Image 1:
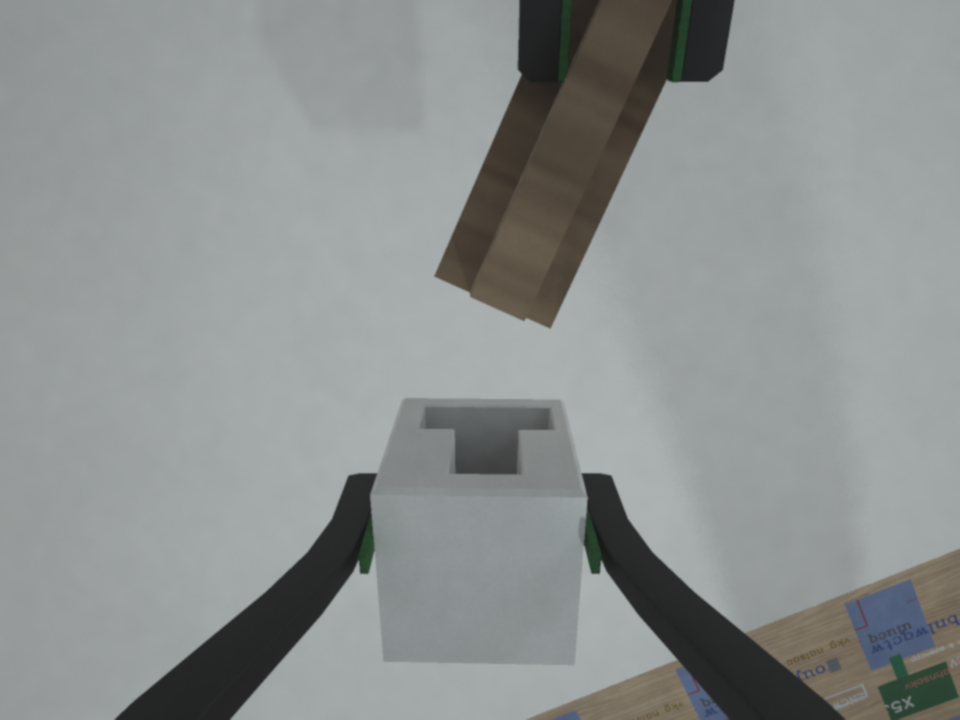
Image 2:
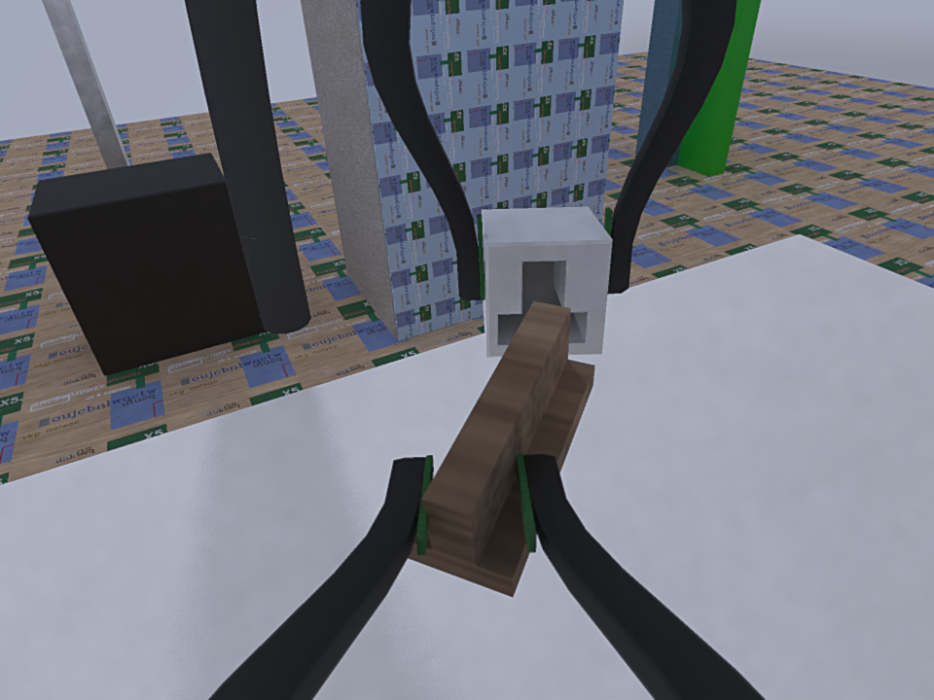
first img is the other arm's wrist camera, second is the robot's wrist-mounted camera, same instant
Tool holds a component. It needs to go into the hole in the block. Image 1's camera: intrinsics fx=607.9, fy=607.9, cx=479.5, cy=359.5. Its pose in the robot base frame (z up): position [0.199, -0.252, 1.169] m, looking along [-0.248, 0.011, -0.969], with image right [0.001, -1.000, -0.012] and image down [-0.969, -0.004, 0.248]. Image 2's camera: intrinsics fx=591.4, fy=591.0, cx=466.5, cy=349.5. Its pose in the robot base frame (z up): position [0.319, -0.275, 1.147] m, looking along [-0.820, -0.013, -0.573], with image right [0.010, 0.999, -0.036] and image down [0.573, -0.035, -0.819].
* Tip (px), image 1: [493, 304]
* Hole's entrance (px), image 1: [486, 435]
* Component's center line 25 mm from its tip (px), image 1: [547, 184]
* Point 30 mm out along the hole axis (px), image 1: [486, 302]
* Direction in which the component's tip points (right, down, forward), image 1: [-0.41, 0.90, 0.13]
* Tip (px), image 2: [550, 341]
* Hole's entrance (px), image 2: [543, 304]
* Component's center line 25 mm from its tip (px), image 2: [521, 401]
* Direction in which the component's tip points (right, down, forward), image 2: [0.39, -0.62, 0.68]
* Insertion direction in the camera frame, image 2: [-0.01, -0.47, 0.88]
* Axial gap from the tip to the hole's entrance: 30.0 mm
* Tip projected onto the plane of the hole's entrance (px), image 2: [539, 300]
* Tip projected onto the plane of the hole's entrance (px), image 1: [492, 439]

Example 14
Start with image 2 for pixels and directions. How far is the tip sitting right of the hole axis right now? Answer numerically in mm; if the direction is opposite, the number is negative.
-1.0

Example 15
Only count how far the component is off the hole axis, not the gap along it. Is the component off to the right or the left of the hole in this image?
The left

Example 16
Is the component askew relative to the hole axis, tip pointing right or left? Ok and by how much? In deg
26.8° right

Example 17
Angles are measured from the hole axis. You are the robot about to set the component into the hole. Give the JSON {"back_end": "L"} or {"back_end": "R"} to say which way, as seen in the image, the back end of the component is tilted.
{"back_end": "L"}

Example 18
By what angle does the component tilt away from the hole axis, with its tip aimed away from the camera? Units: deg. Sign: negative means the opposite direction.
-6.0

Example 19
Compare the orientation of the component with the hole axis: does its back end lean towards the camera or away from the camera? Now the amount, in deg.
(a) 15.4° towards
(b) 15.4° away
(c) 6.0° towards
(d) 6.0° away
d

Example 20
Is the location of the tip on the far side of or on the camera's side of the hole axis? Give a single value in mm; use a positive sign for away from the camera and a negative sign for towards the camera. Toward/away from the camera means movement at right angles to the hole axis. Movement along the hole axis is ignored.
-1.9

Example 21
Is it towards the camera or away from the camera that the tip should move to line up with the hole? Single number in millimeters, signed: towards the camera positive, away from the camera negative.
-1.9

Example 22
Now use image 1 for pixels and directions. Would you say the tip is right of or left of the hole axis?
Right
